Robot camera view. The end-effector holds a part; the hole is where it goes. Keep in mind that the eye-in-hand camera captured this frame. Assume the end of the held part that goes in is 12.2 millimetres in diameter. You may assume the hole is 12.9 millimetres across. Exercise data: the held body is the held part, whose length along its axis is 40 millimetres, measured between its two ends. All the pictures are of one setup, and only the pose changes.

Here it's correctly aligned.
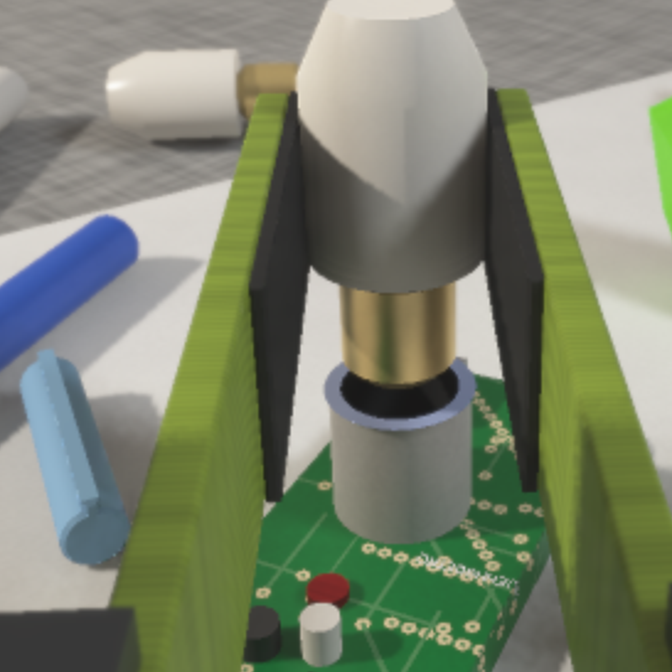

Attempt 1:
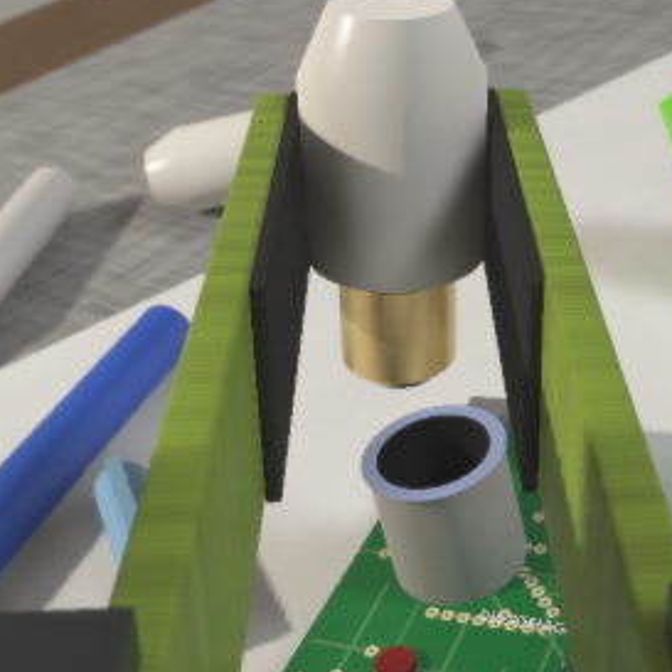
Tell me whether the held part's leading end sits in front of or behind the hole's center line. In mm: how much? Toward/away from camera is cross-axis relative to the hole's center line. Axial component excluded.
behind, 1.3 mm

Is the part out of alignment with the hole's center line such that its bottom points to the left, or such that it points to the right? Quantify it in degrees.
left, 12°

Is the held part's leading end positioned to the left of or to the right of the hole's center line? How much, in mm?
left, 1.2 mm

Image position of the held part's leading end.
(399, 366)

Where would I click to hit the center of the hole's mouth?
(433, 450)

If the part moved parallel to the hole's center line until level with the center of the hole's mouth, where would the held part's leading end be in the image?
(421, 446)

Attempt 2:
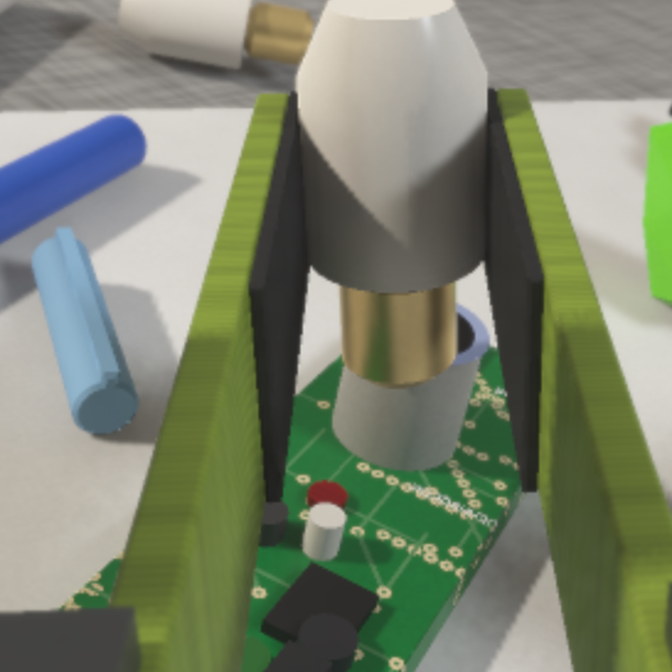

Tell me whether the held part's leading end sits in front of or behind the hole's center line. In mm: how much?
in front, 11.6 mm

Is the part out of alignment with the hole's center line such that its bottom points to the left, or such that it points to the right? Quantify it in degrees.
right, 13°

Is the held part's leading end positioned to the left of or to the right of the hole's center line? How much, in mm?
left, 1.2 mm

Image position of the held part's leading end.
(399, 366)

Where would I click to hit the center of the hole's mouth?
(421, 325)

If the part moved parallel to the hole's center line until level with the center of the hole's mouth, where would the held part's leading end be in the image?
(397, 375)

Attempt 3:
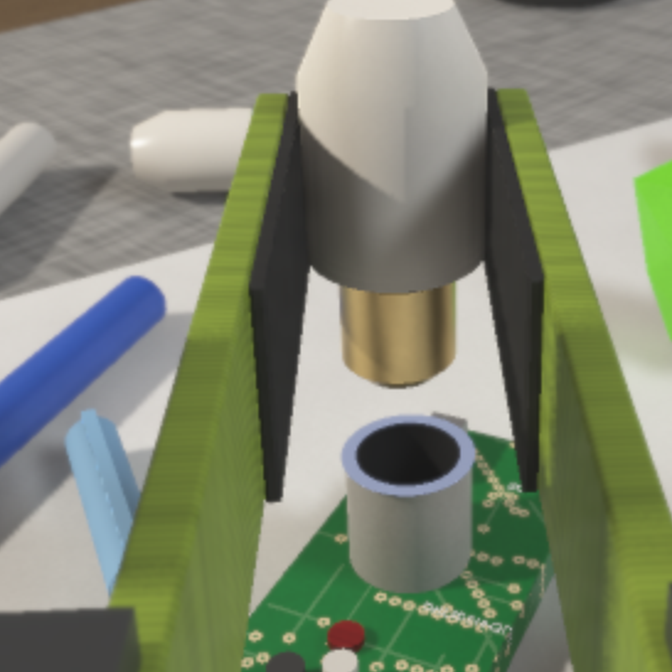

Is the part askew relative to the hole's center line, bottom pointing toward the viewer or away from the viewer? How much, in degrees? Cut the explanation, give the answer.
0°

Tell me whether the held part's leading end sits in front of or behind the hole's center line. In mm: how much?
in front, 11.6 mm

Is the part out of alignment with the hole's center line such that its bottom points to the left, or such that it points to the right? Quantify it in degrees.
0°

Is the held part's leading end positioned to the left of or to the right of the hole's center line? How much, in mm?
left, 0.8 mm

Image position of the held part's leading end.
(399, 366)

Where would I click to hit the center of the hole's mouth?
(408, 453)

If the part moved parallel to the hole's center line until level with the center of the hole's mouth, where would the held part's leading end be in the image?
(403, 514)
